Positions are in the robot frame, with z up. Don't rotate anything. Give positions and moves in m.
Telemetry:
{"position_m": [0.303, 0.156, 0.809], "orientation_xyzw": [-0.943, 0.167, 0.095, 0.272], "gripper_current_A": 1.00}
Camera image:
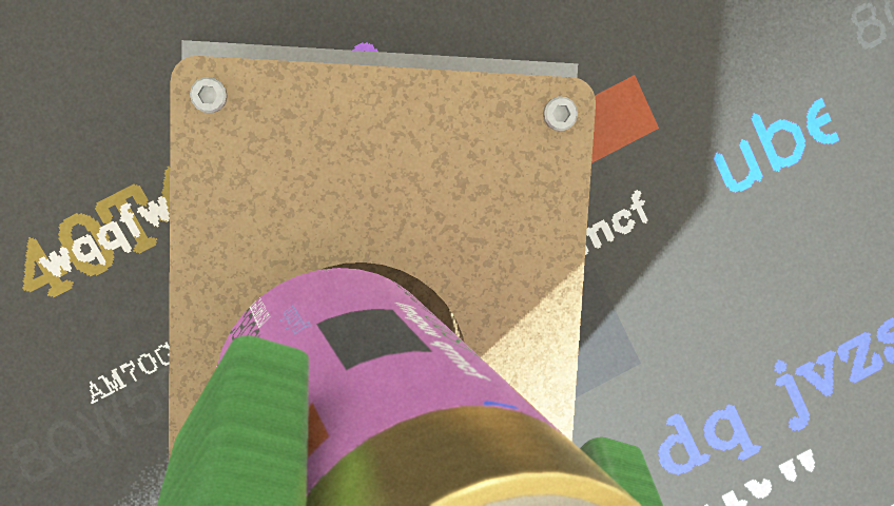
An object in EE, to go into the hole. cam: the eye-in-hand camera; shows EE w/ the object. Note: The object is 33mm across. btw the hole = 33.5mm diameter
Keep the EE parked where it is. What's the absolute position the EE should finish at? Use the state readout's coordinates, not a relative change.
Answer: [0.303, 0.156, 0.809]
